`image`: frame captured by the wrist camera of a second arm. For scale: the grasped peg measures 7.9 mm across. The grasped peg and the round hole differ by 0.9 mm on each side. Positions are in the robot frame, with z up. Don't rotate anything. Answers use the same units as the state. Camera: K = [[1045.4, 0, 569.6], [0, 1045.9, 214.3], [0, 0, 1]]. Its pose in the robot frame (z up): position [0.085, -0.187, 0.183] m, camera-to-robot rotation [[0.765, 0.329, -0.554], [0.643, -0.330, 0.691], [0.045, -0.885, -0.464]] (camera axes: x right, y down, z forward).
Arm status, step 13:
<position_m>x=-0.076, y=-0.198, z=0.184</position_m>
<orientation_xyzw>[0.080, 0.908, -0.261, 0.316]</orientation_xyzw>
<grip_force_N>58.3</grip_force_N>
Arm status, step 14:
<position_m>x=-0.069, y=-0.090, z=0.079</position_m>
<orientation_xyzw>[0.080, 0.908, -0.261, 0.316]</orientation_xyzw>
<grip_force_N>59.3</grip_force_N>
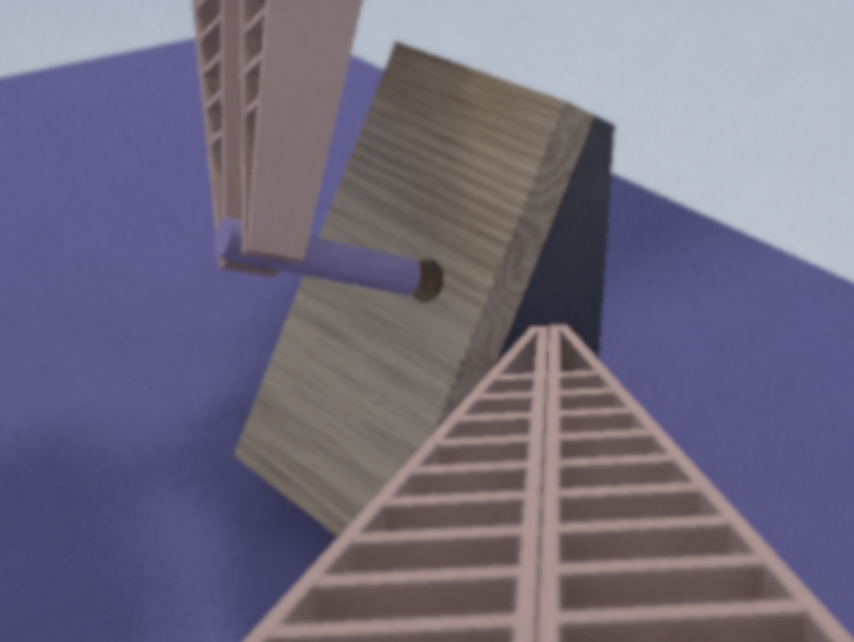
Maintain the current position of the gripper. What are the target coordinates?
x=-0.069, y=-0.090, z=0.079
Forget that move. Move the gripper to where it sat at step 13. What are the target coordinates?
x=-0.076, y=-0.198, z=0.184
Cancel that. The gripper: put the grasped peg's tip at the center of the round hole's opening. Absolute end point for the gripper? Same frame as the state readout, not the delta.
x=-0.069, y=-0.085, z=0.076
